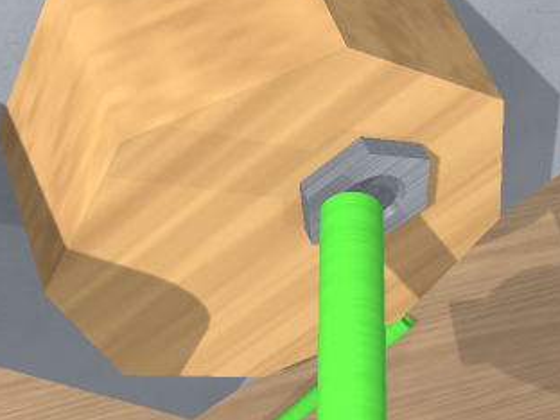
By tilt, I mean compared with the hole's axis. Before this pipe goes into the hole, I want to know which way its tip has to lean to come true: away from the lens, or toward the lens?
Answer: Toward the lens
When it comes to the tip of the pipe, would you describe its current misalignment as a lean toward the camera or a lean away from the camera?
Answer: Away
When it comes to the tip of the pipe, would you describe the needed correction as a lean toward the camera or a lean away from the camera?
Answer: Toward
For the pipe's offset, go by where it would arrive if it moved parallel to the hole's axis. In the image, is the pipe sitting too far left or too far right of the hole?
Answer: Left
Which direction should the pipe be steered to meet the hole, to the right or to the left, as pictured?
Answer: It should be steered to the right.
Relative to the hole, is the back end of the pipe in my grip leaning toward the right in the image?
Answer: No
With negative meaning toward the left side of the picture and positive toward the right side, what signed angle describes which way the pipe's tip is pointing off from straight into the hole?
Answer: +20°
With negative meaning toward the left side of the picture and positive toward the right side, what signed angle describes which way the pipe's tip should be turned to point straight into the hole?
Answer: -20°
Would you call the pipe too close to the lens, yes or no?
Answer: Yes
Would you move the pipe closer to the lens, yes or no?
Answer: No
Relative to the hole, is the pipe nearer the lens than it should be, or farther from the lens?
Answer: Nearer
